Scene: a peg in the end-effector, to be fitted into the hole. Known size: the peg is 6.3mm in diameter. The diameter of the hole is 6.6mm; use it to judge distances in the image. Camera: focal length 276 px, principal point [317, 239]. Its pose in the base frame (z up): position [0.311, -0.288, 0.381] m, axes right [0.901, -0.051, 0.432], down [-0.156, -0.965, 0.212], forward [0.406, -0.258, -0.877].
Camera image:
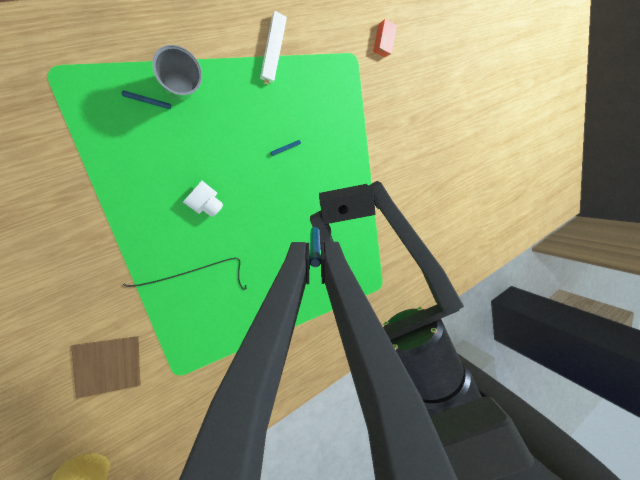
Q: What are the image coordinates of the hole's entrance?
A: [343, 209]
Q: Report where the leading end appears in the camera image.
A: [314, 230]
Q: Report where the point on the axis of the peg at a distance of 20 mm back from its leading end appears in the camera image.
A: [315, 242]
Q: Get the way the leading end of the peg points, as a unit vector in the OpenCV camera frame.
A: [-0.01, -0.40, 0.92]
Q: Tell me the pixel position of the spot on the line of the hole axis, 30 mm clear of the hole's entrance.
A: [348, 225]
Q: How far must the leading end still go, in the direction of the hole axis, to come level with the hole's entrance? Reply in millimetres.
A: 4.5 mm
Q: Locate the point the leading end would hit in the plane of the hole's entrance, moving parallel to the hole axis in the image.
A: [314, 228]
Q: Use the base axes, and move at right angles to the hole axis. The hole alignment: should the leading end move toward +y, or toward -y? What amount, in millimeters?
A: 12.2 mm +y
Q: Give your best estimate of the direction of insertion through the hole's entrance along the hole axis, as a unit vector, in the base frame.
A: [0.42, 0.15, -0.89]
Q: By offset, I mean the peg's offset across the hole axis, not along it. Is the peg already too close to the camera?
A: No
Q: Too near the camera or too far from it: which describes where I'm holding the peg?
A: Too far from it.
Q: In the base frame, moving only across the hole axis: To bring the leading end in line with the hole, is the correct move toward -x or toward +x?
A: +x
